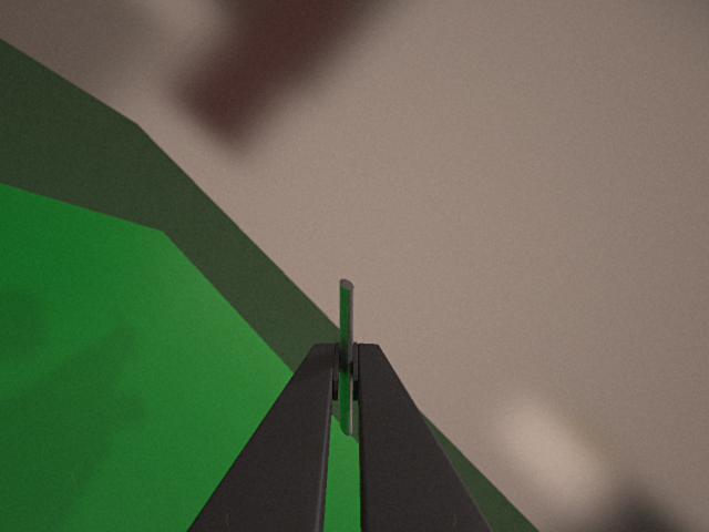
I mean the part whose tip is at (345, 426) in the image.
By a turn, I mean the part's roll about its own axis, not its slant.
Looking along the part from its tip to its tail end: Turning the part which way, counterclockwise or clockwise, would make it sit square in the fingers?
Counterclockwise
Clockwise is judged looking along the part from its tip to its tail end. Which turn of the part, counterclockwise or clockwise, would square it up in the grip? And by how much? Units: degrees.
15.2° counterclockwise
